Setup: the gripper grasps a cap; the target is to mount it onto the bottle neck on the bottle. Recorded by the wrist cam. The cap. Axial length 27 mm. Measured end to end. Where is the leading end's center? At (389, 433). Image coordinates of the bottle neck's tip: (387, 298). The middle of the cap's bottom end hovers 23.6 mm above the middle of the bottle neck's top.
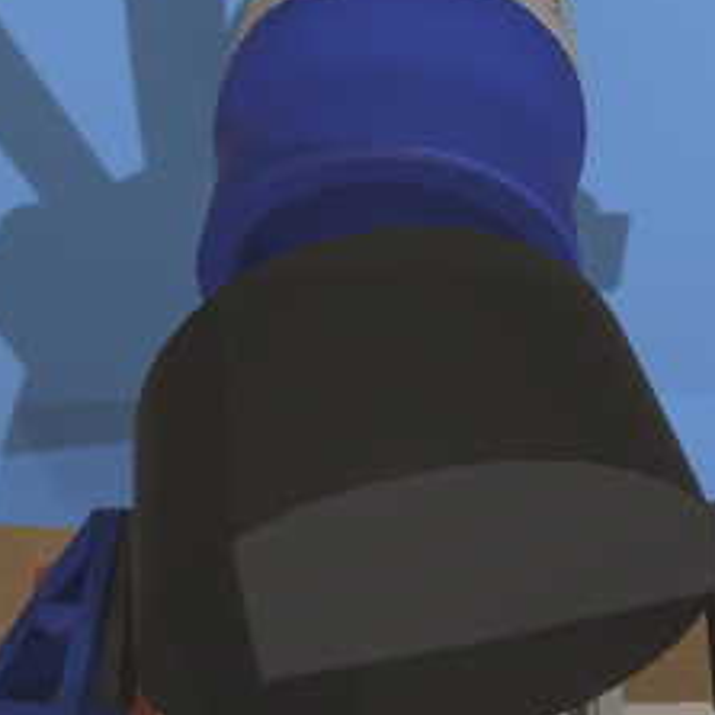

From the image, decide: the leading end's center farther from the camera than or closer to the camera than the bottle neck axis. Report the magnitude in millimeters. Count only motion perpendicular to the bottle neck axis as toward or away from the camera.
5.4 mm closer

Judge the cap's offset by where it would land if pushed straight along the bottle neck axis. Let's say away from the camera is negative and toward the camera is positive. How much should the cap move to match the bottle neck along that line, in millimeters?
-5.4 mm

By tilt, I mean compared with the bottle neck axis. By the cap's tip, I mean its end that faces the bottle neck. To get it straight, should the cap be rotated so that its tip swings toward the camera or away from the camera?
Toward the camera

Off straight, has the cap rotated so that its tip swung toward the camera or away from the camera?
Away from the camera

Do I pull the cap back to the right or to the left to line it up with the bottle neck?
left

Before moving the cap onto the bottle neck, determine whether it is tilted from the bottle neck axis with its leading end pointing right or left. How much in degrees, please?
12° left

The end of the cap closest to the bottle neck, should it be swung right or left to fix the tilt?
It should be swung right.

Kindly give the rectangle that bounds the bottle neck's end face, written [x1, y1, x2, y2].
[203, 158, 574, 398]

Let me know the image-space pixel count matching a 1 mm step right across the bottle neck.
7.7

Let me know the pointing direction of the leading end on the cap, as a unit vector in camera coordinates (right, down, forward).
[-0.23, -0.78, 0.58]

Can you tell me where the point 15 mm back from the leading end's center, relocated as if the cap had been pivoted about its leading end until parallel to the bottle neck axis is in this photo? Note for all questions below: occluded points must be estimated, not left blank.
(383, 560)

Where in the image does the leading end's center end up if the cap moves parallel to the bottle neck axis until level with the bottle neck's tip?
(398, 272)

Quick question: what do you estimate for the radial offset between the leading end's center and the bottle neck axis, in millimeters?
5.5
